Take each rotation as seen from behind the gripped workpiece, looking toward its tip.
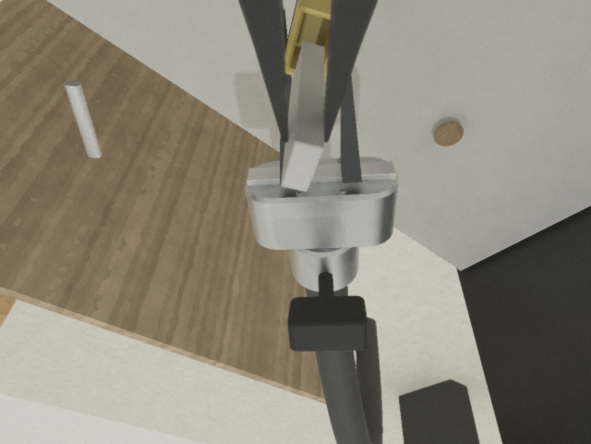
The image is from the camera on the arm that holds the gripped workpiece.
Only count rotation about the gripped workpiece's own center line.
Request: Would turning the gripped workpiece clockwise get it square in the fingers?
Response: No
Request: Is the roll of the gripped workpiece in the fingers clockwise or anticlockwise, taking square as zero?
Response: Clockwise
